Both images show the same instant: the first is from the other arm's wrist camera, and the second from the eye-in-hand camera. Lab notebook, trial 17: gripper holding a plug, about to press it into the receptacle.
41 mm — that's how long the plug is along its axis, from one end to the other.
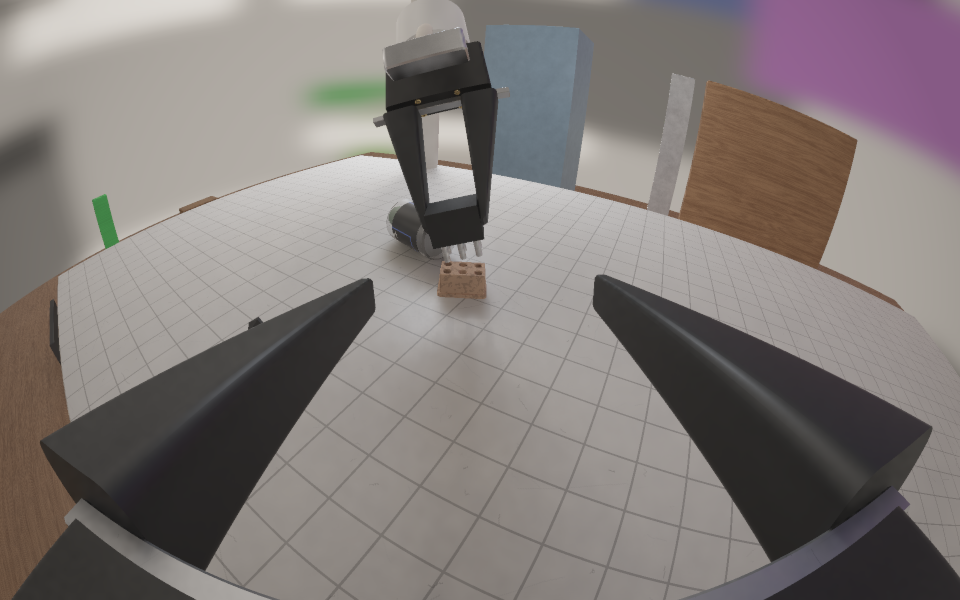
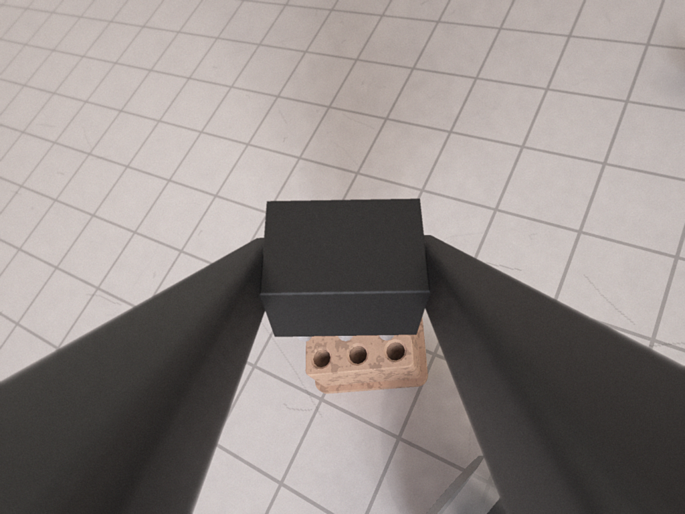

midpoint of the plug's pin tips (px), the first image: (463, 254)
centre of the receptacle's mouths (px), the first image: (463, 268)
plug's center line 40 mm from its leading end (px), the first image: (451, 205)
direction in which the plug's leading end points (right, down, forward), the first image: [0.20, 0.81, 0.56]
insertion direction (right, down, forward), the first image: [-0.07, 0.85, 0.52]
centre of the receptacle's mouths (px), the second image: (356, 335)
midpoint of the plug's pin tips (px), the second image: (345, 314)
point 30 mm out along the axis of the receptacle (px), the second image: (329, 302)
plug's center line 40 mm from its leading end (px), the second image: (344, 246)
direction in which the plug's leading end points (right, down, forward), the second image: [0.01, 0.49, 0.87]
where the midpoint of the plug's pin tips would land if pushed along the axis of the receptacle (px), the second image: (356, 328)
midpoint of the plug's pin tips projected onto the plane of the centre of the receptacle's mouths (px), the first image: (463, 269)
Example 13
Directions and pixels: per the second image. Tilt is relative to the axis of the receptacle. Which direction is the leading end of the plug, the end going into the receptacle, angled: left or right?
left
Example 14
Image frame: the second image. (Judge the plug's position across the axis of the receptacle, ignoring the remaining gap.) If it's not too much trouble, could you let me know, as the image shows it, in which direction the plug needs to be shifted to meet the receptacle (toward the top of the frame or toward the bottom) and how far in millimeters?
Toward the bottom of the frame, 3 mm
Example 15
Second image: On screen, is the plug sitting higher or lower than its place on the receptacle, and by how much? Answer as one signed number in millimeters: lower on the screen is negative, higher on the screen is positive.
+3 mm
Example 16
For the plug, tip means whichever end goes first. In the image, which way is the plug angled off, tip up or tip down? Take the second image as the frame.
Tip down
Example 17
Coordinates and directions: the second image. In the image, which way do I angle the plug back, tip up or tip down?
Tip up
